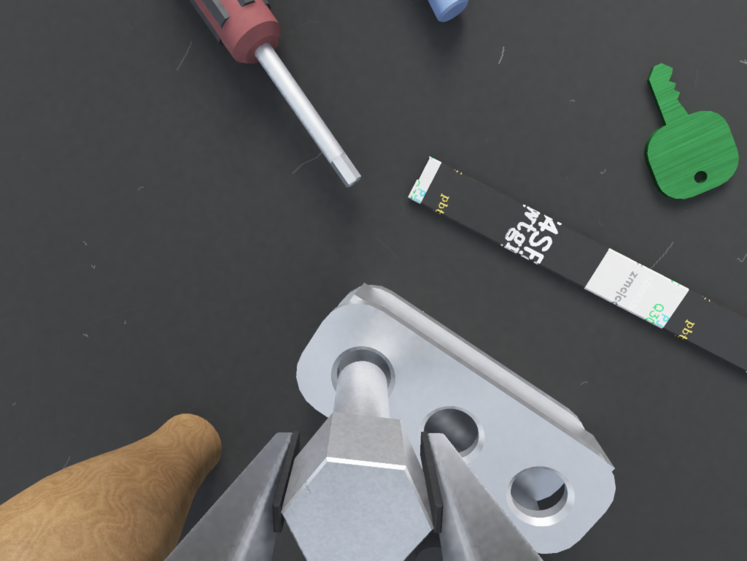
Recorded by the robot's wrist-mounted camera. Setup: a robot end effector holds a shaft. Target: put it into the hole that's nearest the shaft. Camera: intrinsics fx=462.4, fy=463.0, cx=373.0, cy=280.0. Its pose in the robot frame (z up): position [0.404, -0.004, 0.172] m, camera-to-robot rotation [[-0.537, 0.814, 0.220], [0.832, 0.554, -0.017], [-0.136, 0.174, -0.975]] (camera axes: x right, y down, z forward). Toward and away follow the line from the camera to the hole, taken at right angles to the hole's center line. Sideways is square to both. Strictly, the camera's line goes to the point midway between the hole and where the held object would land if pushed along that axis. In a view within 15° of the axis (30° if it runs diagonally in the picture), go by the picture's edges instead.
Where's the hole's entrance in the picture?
(362, 377)

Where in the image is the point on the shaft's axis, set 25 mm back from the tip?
(360, 423)

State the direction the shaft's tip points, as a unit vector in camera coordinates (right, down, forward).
[-0.01, -0.24, 0.97]

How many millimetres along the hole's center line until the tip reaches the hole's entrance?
2.8 mm

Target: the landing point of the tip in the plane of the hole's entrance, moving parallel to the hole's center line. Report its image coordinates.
(363, 378)

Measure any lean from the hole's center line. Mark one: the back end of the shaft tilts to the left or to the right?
right

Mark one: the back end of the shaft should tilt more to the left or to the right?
left

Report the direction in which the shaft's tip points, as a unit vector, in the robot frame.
[0.03, -0.16, -0.99]

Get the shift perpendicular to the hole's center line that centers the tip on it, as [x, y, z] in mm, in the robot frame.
[0.0, -0.3, 0.0]

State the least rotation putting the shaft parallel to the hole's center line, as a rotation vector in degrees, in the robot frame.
[9, 2, 0]

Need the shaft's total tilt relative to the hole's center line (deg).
9
